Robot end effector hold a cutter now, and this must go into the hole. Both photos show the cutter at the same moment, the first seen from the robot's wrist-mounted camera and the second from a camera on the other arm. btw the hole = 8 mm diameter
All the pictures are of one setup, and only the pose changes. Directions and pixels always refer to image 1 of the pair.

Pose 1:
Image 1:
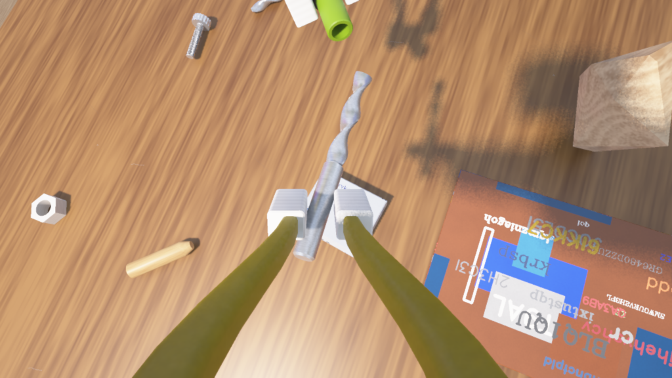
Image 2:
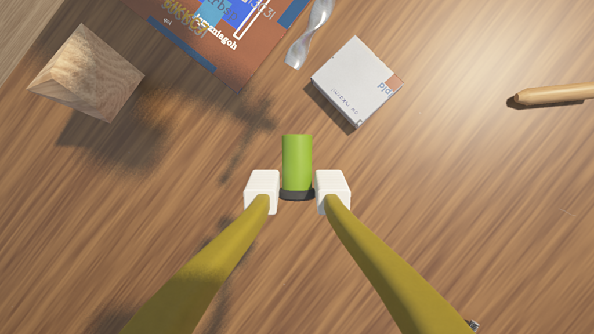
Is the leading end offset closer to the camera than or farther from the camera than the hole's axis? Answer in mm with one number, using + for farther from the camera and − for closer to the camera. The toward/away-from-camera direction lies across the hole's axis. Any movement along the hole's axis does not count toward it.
+1.0
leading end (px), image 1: [364, 75]
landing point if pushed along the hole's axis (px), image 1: [346, 30]
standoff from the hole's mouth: 25.2 mm

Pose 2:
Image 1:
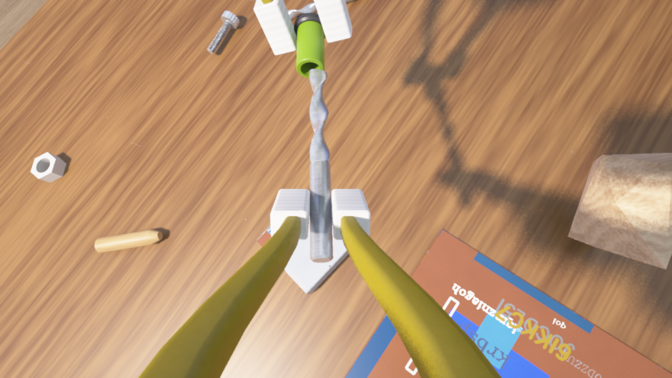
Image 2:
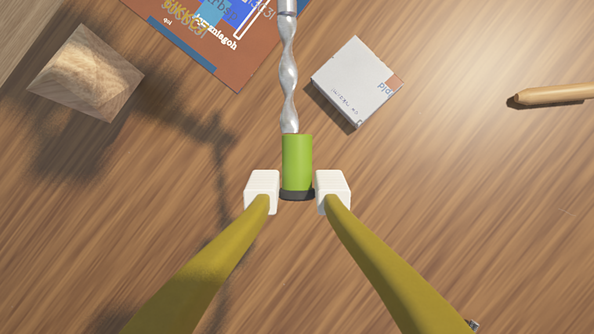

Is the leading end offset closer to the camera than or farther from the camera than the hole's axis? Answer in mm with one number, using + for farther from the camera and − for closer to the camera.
+0.8
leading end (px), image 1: [318, 72]
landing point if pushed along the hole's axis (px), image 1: [318, 70]
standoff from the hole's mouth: 0.7 mm

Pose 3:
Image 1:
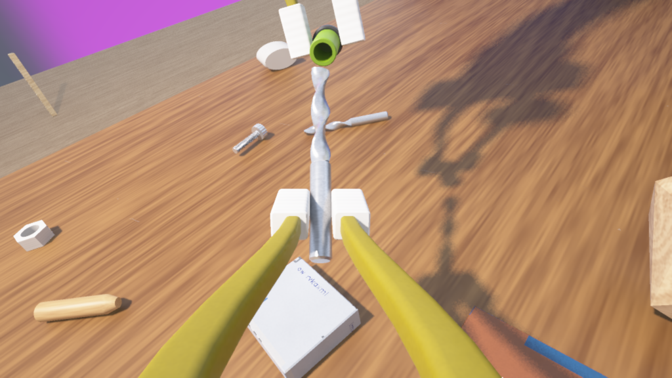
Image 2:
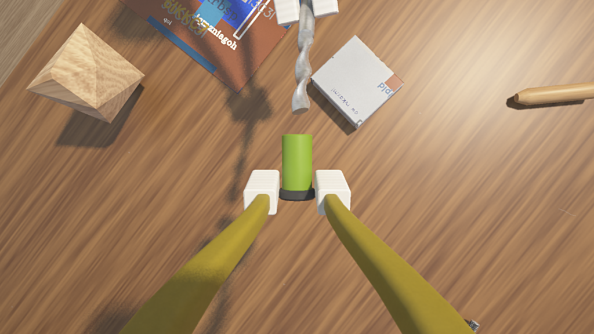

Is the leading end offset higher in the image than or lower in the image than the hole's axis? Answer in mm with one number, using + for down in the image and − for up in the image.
+4.8
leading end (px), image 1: [320, 70]
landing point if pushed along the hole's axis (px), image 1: [323, 64]
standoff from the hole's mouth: 9.0 mm

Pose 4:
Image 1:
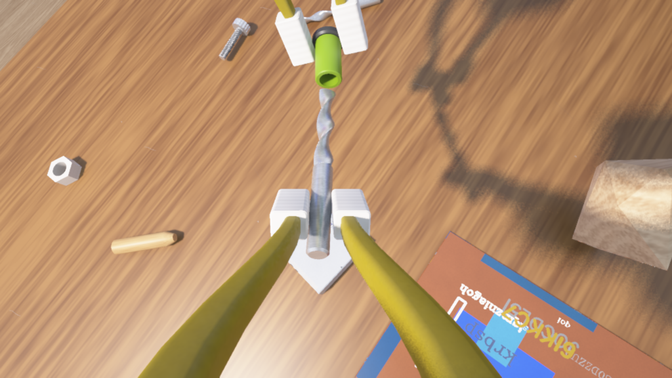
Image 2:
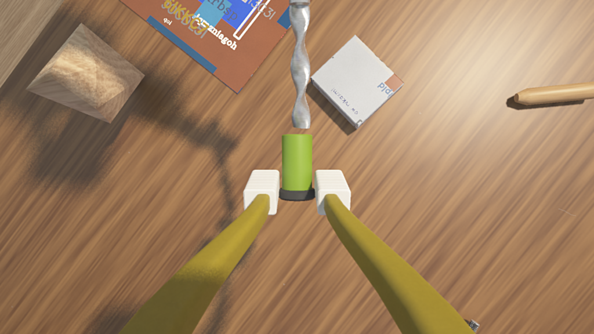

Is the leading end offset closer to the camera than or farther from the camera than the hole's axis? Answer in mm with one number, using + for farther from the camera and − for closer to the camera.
+4.3
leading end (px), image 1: [327, 92]
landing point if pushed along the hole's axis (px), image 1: [327, 86]
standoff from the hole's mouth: 2.8 mm

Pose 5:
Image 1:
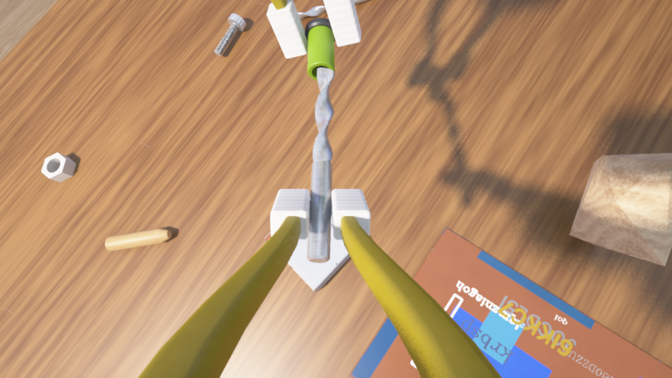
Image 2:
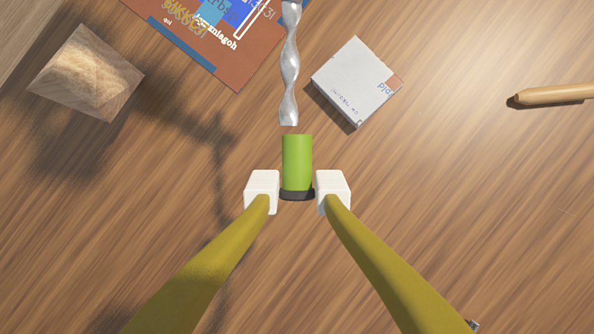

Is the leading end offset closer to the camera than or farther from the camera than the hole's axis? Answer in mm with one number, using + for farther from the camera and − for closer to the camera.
-4.3
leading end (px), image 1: [326, 71]
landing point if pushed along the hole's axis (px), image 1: [326, 65]
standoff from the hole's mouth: 3.1 mm
